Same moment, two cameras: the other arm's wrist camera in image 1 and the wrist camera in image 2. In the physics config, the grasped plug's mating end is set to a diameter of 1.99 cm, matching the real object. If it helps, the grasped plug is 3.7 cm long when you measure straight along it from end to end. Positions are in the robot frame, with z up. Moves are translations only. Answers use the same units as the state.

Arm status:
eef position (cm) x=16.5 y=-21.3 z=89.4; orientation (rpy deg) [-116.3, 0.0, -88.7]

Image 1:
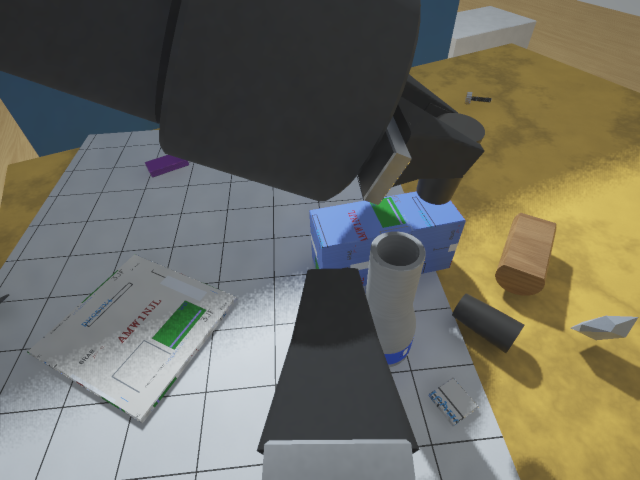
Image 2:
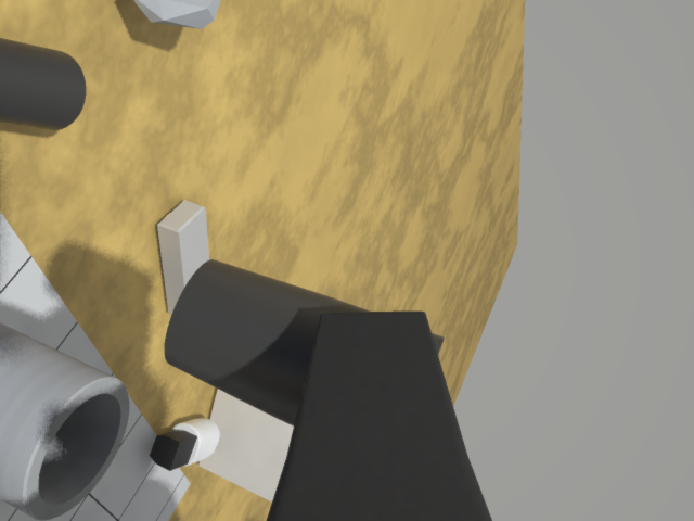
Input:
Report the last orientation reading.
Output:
[-116.3, 0.0, -88.7]
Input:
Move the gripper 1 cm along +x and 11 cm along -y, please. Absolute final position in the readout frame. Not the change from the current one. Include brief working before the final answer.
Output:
Now at x=16.5 y=-21.3 z=89.4
Move by x=1.0 y=-11.0 z=0.0
x: 16.5 + 1.0 = 17.5
y: -21.3 - 11.0 = -32.3
z: 89.4 + 0.0 = 89.4
So: x=17.5 y=-32.3 z=89.4
